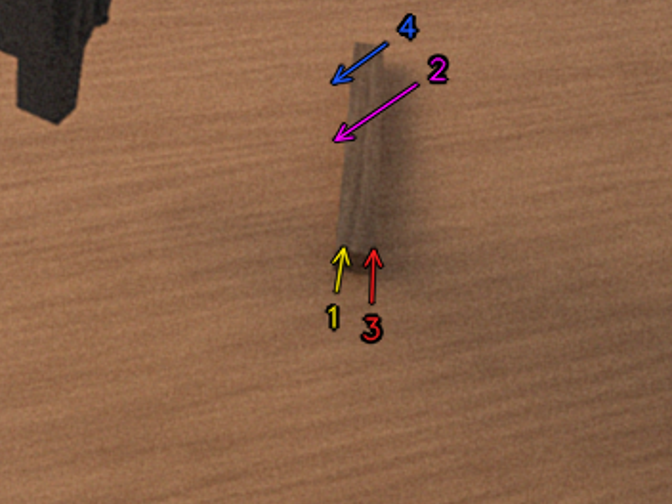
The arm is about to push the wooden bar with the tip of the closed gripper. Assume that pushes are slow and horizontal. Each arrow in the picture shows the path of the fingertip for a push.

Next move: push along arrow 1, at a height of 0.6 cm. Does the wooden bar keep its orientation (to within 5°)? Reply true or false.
true
